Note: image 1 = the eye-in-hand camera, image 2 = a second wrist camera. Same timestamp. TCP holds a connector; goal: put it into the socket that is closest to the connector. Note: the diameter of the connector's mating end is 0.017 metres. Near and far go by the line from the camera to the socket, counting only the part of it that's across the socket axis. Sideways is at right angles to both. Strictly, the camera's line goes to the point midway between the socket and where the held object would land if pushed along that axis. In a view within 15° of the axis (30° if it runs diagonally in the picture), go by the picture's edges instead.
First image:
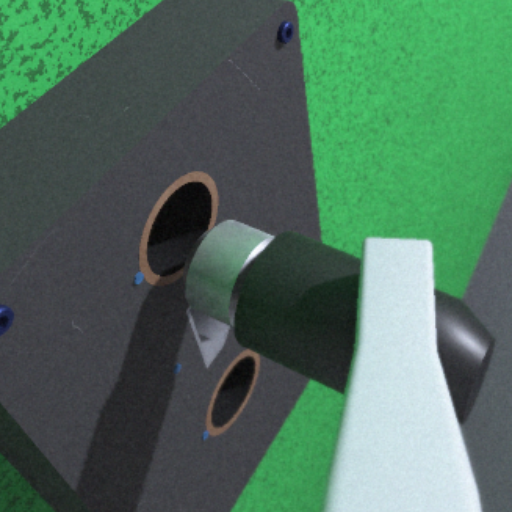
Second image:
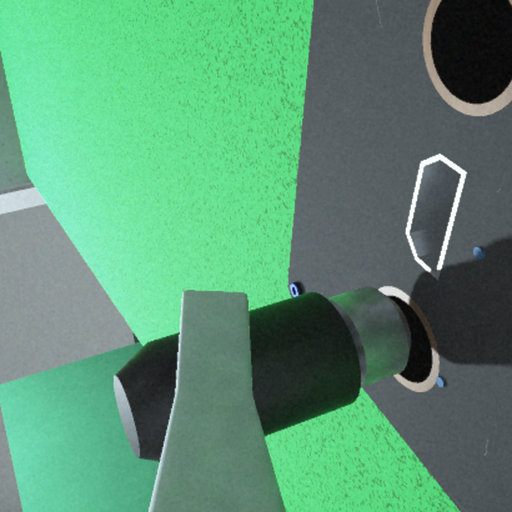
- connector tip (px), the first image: (204, 259)
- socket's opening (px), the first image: (181, 228)
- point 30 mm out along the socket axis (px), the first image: (328, 291)
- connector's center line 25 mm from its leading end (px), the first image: (325, 312)
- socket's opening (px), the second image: (402, 338)
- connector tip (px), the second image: (390, 326)
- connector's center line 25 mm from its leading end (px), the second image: (273, 365)
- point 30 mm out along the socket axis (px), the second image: (266, 385)
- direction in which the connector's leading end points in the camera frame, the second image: [0.92, -0.23, 0.31]
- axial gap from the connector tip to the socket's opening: 4.3 mm
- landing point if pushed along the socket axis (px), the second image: (409, 319)
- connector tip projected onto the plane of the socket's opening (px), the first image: (185, 251)
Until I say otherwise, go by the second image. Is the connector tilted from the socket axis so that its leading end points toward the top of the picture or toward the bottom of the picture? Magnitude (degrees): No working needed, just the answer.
0°
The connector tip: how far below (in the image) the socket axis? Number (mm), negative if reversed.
-2.9
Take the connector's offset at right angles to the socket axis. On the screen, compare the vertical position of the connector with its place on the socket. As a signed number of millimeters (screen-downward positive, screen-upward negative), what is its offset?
-2.9 mm
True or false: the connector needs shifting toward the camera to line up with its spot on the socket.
False
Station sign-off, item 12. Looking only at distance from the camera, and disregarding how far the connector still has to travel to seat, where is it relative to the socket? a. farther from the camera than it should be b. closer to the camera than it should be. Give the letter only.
b
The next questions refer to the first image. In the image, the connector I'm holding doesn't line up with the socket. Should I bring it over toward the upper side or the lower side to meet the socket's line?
upper
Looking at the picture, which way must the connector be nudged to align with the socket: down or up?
Up
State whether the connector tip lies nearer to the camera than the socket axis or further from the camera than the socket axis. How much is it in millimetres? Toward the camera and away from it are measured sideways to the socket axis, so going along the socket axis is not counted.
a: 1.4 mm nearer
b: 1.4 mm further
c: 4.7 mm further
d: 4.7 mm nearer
c
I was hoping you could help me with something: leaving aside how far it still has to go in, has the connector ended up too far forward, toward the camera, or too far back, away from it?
back
